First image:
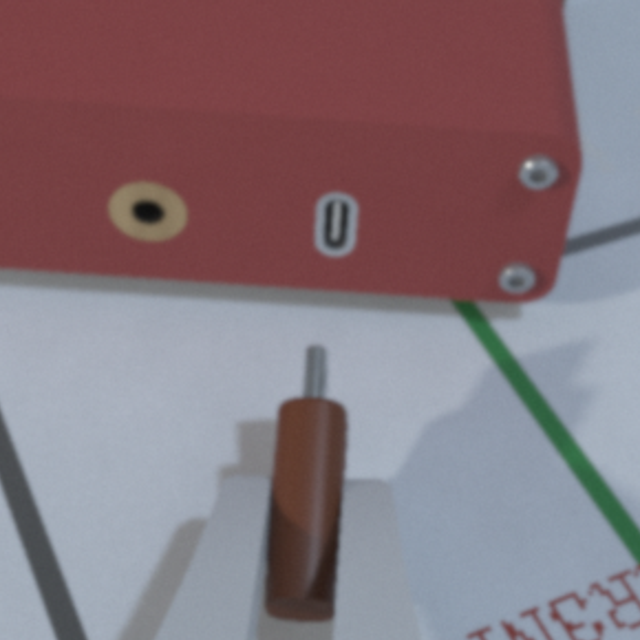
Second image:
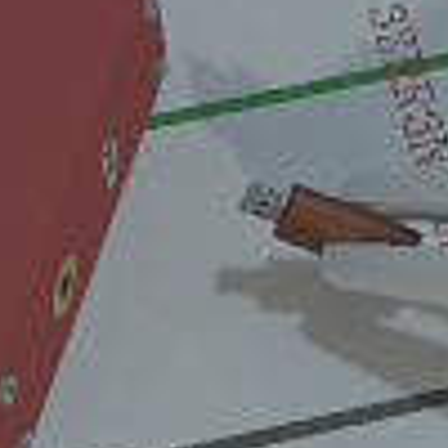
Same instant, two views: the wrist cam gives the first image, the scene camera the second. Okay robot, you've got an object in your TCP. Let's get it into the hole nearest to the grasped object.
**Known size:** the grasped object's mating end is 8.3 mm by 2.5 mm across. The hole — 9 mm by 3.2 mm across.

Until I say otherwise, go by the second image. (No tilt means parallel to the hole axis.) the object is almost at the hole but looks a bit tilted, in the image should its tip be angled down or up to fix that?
its tip should be angled down.

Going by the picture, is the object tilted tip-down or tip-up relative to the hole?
tip-up

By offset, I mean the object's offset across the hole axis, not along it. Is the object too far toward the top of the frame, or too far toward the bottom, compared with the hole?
Too far toward the bottom

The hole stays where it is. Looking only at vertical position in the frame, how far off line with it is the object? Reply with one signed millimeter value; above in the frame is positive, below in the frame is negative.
-1 mm

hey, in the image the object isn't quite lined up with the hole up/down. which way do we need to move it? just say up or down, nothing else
up

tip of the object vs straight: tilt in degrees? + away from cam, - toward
-16°

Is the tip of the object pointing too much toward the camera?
Yes

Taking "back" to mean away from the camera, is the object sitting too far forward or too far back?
too far forward

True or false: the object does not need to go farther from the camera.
False

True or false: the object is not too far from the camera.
True
